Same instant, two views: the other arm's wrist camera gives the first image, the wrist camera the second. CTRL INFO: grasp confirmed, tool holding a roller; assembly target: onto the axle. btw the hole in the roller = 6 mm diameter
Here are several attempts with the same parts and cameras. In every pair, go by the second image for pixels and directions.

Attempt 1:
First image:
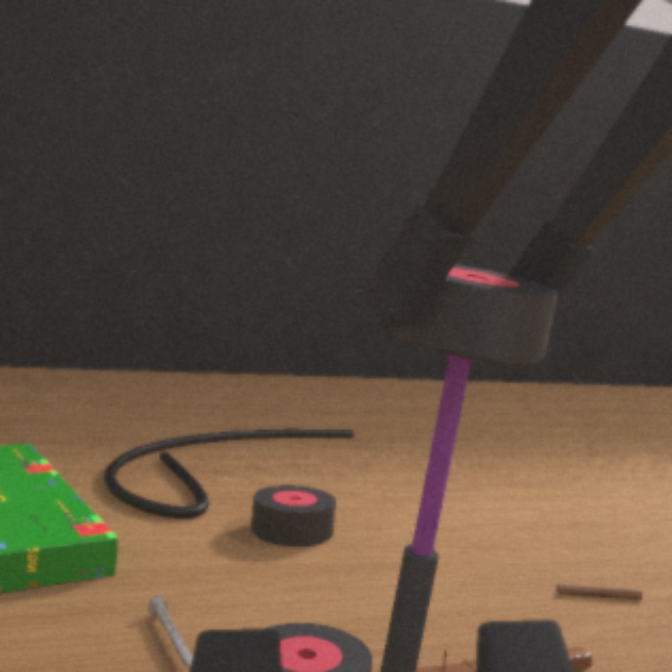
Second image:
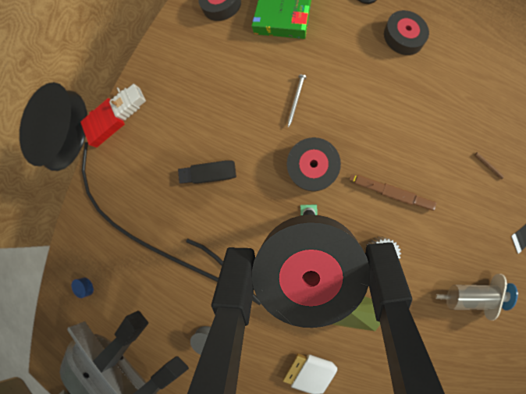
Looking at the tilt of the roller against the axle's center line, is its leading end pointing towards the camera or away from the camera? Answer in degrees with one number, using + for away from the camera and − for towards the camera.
0
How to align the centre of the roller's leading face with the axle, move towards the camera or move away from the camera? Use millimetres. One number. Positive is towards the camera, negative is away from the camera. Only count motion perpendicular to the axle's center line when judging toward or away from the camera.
0.0
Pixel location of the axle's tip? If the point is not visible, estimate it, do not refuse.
(310, 260)

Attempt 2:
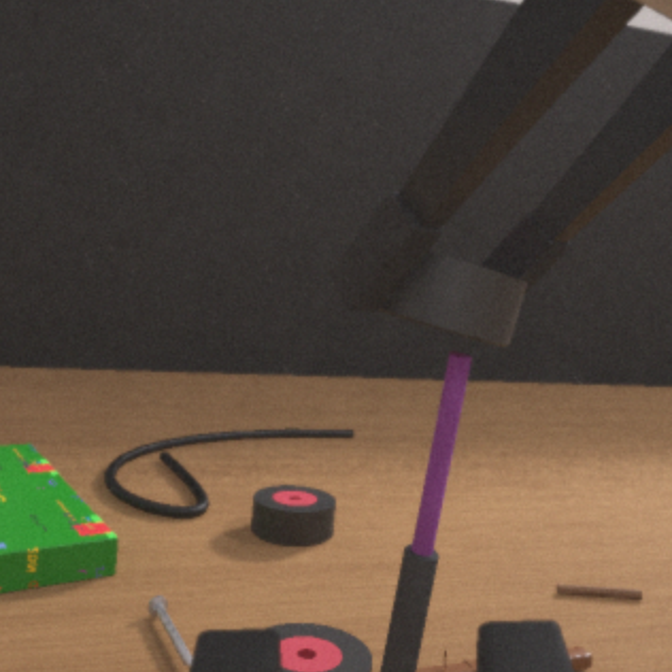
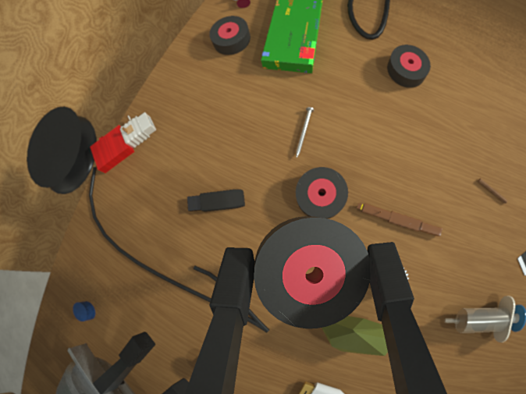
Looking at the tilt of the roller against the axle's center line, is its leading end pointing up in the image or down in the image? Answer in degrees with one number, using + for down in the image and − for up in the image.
1
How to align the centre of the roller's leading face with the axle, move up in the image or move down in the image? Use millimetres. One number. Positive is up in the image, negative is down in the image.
-5.6
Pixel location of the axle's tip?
(324, 276)

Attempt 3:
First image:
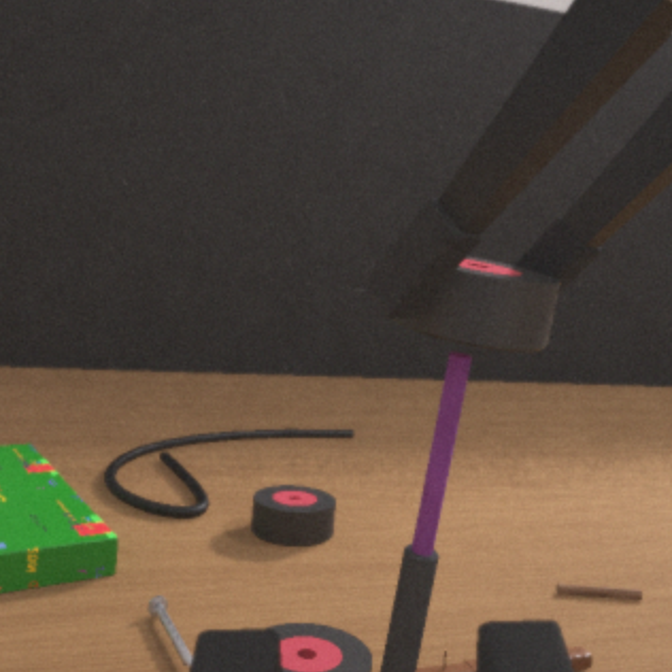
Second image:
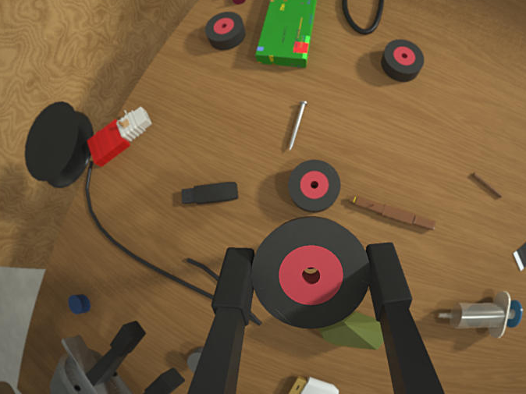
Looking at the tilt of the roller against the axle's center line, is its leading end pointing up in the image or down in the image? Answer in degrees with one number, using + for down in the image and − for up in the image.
0
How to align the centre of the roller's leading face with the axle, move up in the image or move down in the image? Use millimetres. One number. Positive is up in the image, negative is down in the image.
0.0
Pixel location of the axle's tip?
(310, 262)
